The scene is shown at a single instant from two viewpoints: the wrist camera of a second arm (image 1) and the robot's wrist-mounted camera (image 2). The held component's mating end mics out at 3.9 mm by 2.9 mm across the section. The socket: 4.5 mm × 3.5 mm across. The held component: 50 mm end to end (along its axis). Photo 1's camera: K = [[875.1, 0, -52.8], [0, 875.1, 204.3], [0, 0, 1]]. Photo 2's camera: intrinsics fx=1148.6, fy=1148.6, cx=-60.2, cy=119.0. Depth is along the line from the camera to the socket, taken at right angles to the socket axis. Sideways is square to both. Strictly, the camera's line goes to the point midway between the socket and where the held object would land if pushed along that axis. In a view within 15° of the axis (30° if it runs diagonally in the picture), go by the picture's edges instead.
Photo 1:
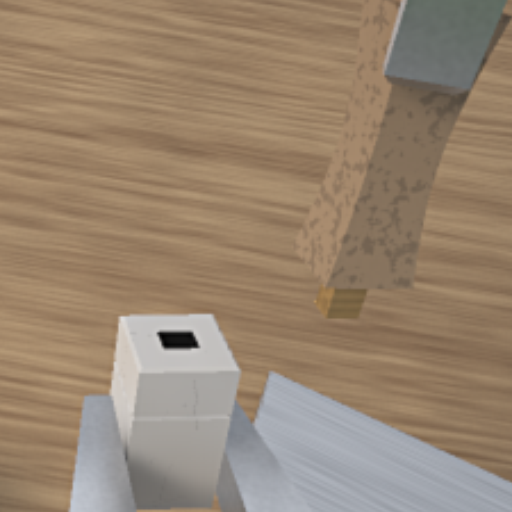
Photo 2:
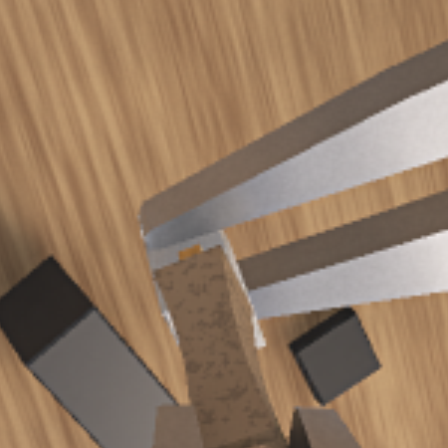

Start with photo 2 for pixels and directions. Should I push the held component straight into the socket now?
No. Tilt the held component's rear end 3° away from the camera, pivoting on its tip. Roll it 2° clockwise, as seen from its rear end. Shift the held component 17.6 mm away from the camera. Then slide it straight in.

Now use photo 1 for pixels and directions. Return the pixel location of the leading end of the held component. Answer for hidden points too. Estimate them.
[336, 311]

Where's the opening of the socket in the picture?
[178, 340]

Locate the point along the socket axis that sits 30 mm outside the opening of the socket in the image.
[215, 114]

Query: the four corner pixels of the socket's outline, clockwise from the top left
[156, 331], [192, 330], [200, 348], [163, 349]

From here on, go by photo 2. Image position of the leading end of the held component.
[194, 258]

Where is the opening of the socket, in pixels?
[215, 331]

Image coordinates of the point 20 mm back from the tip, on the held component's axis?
[221, 363]

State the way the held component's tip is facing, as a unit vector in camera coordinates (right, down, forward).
[0.04, -0.47, 0.88]

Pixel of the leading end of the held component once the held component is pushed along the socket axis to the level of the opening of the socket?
[186, 233]

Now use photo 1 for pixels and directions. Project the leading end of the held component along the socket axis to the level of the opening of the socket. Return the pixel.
[326, 348]

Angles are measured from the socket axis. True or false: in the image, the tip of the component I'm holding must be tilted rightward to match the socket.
True

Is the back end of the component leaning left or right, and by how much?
Right, 2°
